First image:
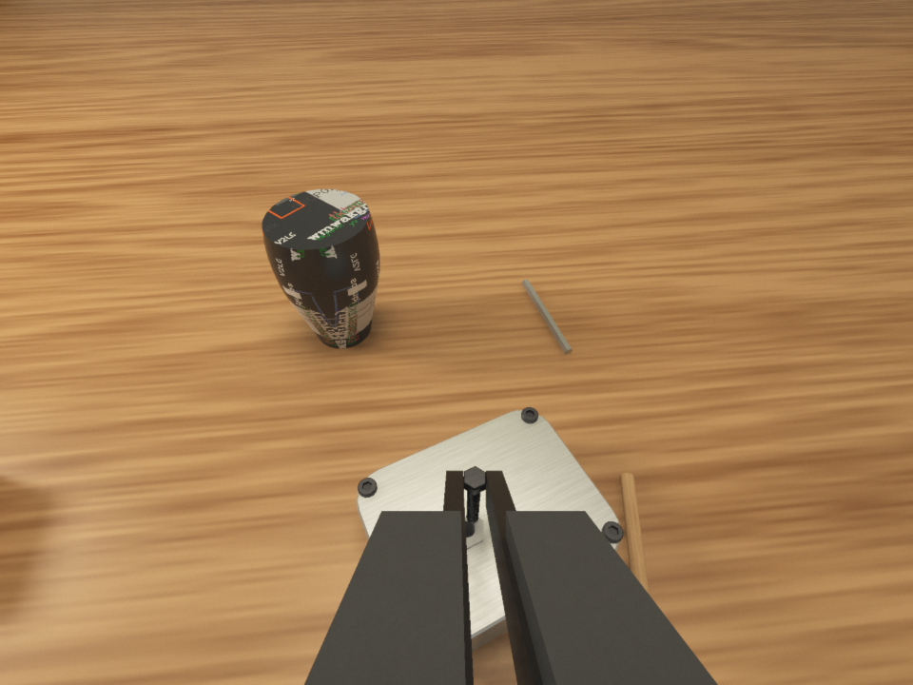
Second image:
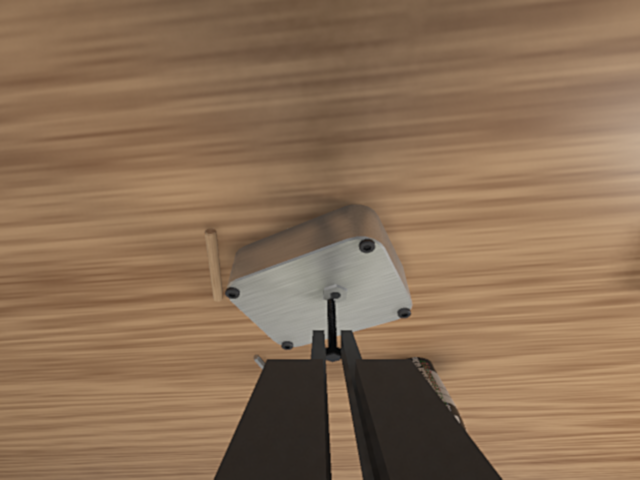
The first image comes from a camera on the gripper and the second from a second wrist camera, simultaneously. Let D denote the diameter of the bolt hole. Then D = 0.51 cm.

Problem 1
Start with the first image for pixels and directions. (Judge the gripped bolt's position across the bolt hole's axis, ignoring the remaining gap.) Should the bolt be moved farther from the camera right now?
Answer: No

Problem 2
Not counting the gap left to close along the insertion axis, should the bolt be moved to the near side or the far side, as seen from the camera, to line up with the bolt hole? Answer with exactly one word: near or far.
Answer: near
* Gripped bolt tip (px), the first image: (472, 517)
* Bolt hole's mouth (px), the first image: (467, 528)
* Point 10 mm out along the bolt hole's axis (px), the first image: (467, 516)
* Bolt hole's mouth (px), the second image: (335, 295)
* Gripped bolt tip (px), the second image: (331, 300)
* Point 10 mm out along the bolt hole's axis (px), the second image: (336, 314)
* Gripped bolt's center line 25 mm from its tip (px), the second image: (332, 352)
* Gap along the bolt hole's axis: 0.1 mm
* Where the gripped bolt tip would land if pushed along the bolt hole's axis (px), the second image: (331, 300)
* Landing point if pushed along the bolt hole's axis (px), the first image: (472, 517)
